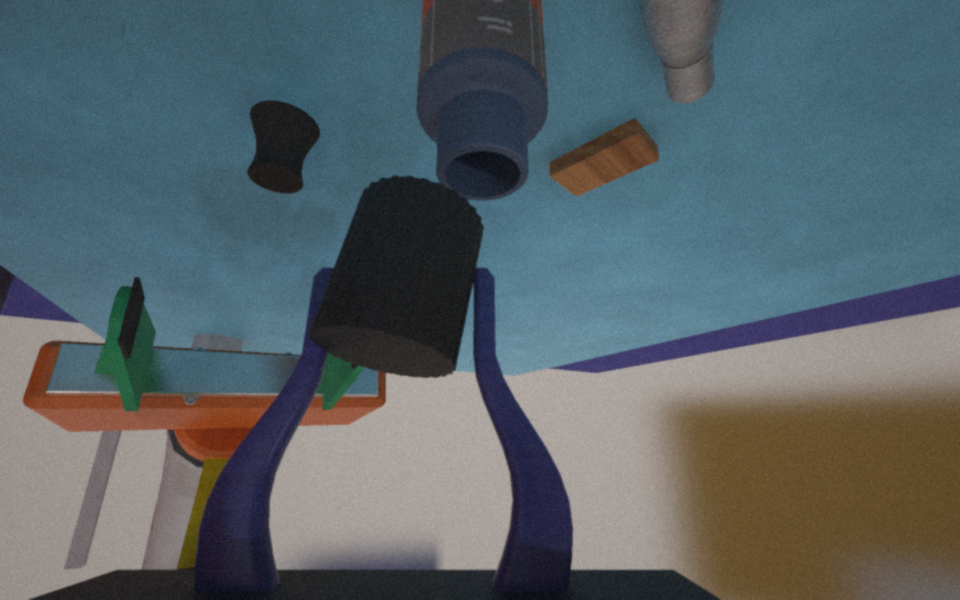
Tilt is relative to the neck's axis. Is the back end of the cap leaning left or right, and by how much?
Left, 10.2°
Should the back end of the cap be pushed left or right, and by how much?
Right, 10.2°
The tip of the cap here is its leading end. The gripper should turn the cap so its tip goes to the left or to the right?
So the tip goes to the left.
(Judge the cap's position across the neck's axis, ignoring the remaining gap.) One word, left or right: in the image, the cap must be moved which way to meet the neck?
right
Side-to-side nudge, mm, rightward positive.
13 mm
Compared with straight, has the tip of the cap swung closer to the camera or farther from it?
farther
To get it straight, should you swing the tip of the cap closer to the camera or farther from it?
closer
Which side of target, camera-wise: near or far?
Near.
